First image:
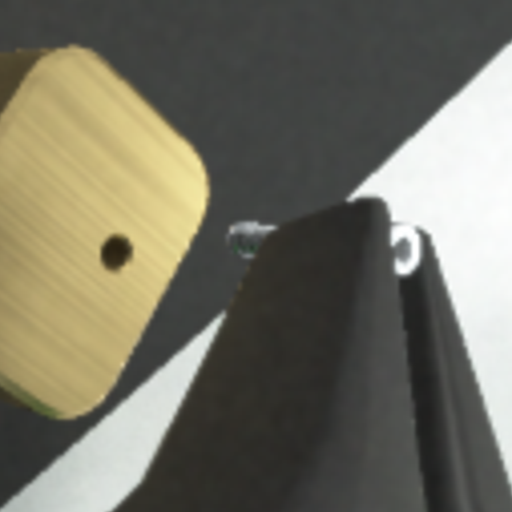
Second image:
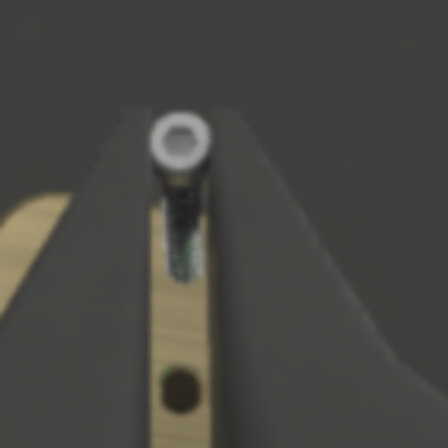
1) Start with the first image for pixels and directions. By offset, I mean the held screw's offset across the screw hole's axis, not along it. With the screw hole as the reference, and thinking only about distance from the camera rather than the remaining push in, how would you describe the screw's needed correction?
Closer to the camera
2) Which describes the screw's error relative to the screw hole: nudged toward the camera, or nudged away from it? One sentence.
It's nudged away from the camera.
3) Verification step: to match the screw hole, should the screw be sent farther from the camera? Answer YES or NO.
NO
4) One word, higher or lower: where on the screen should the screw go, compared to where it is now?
lower
